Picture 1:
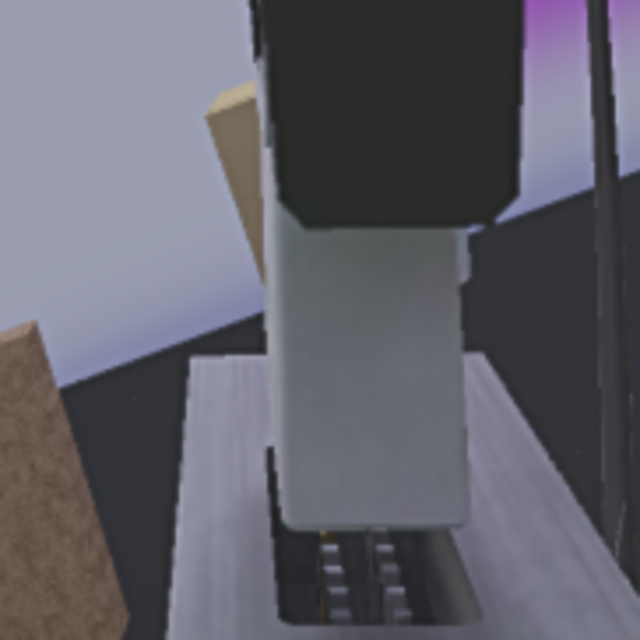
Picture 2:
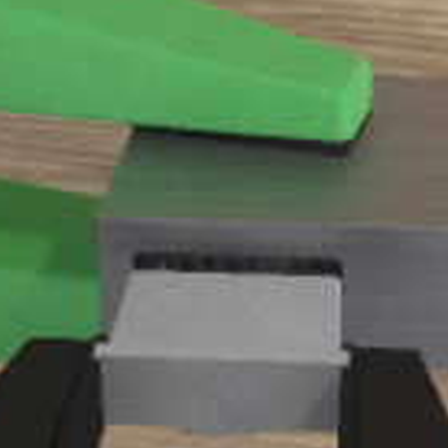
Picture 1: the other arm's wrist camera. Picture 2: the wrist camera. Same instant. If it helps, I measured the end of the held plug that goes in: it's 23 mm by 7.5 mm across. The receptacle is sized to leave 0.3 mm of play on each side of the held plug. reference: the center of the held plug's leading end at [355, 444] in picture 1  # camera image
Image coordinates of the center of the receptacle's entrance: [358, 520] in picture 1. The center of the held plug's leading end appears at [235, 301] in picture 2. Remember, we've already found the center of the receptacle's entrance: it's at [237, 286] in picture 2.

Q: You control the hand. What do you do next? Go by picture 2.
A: It's lined up and straight, so push it straight in.

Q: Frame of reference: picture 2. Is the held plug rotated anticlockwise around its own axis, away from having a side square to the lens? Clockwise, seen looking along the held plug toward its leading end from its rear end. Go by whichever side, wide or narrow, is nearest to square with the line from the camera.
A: Yes

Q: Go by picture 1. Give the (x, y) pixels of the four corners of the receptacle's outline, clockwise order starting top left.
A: [264, 444], [416, 443], [487, 625], [278, 626]

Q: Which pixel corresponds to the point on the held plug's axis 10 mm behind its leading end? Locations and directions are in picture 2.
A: [226, 355]

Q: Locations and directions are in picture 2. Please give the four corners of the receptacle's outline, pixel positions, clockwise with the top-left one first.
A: [132, 252], [343, 258], [340, 320], [135, 313]

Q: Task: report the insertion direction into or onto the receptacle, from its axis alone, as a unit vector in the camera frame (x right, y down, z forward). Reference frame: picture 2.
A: [0.02, -0.35, 0.94]

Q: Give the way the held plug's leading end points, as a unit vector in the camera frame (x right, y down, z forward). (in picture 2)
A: [0.02, -0.35, 0.94]

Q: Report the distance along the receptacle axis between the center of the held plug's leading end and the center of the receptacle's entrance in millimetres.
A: 3.1 mm

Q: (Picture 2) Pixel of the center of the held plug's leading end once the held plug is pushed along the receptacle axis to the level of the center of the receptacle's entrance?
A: [237, 286]

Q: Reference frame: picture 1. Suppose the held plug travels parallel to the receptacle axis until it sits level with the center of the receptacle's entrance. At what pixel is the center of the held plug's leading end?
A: [358, 520]

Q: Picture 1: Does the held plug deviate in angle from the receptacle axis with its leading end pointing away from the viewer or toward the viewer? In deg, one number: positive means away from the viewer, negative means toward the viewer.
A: 0

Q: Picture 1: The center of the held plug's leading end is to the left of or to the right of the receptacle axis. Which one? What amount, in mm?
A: 0.0 mm
